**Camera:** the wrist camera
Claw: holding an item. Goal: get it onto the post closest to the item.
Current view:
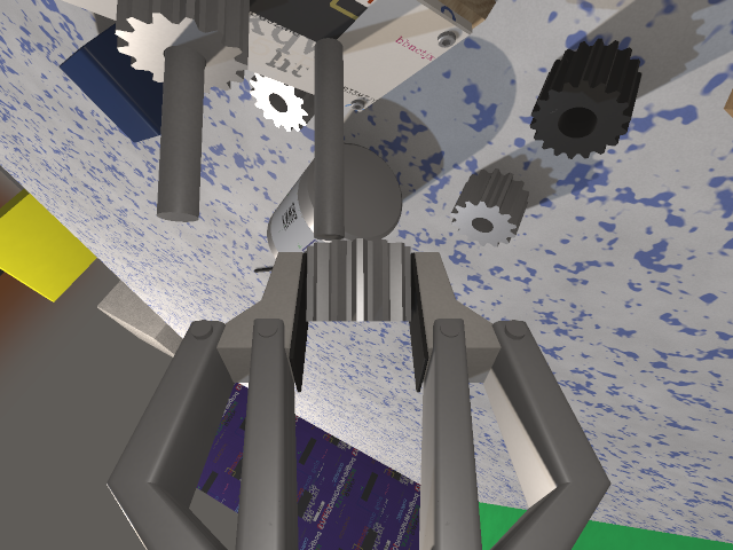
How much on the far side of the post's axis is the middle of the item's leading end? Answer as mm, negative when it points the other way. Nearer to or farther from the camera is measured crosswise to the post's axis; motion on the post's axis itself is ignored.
-2.9

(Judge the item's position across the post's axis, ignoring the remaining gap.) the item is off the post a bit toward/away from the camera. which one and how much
toward, 2.9 mm

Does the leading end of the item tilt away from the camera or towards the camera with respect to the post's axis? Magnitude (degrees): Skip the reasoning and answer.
0°
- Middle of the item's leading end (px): (358,248)
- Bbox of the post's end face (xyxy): [314, 234, 344, 240]
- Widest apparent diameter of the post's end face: 30 px
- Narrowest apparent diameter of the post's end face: 6 px
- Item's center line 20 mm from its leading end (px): (358,317)
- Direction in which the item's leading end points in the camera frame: [0.00, -0.99, 0.12]
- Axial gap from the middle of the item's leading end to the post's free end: 4.0 mm
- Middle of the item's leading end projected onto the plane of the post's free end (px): (358,235)
